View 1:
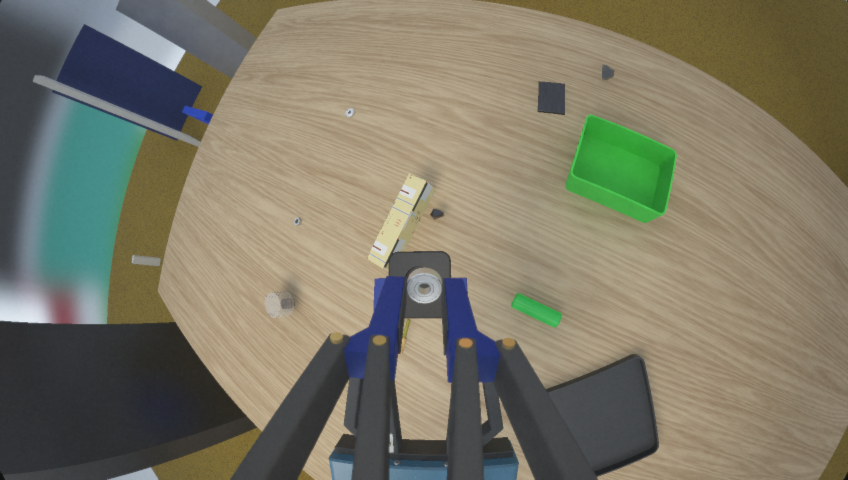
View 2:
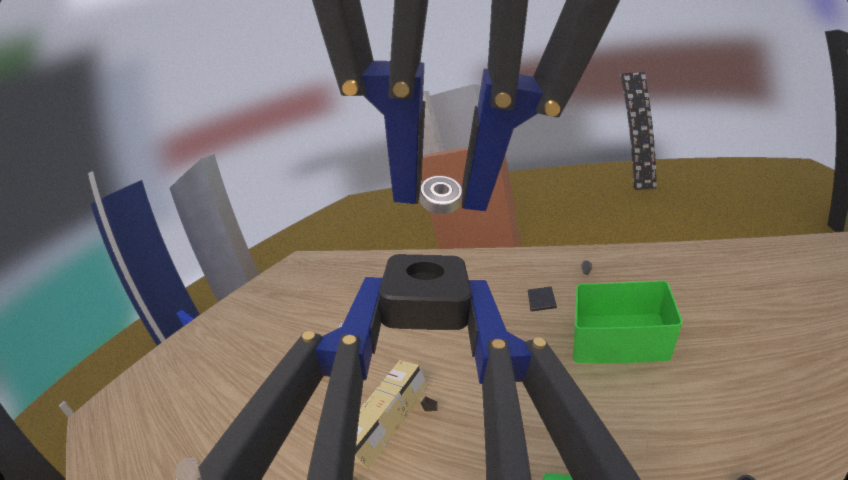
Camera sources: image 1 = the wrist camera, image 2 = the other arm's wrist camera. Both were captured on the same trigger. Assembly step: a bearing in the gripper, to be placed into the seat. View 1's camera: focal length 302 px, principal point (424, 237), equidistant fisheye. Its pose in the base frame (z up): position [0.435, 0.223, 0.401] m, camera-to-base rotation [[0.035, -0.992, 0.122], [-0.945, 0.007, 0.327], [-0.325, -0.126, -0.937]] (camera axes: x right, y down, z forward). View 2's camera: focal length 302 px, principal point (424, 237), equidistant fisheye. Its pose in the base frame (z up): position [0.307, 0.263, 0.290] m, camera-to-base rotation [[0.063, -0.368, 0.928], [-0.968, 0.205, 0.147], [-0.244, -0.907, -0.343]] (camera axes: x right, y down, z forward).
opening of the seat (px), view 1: (419, 280)
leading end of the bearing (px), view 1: (424, 282)
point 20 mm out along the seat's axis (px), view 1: (416, 281)
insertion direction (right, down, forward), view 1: [0.06, 0.12, 0.99]
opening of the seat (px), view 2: (425, 270)
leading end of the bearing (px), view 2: (440, 199)
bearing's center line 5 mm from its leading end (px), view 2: (441, 190)
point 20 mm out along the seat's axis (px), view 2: (426, 229)
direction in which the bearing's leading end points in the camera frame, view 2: [-0.04, 0.62, 0.78]
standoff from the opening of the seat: 34.1 mm
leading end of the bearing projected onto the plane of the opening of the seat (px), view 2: (437, 271)
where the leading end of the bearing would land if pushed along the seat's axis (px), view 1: (427, 281)
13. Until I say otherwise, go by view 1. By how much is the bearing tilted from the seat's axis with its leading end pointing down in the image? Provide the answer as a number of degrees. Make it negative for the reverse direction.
-30
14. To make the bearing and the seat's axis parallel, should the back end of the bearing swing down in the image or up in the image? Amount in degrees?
30° up
